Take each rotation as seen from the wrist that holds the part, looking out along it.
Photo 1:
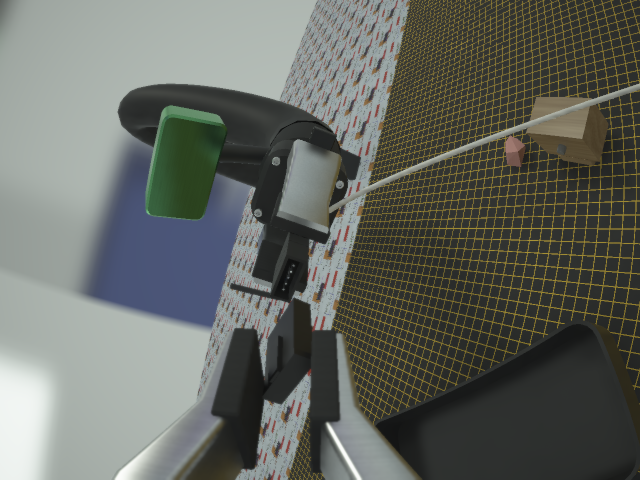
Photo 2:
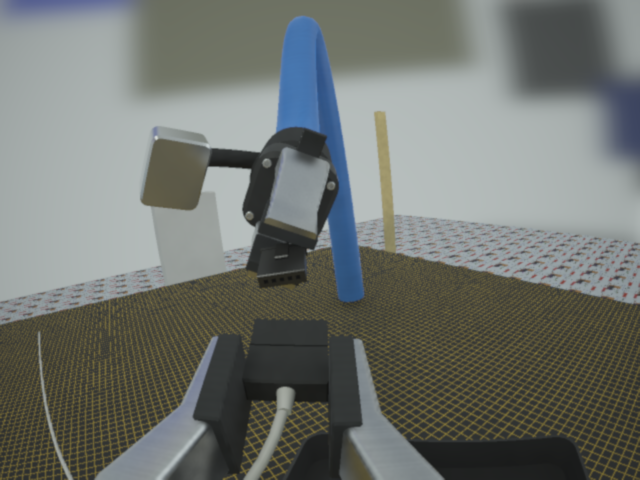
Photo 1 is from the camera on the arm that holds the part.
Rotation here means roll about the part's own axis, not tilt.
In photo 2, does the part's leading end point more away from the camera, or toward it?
toward
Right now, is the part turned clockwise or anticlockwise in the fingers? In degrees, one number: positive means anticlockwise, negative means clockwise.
-29
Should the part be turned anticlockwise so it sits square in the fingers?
yes
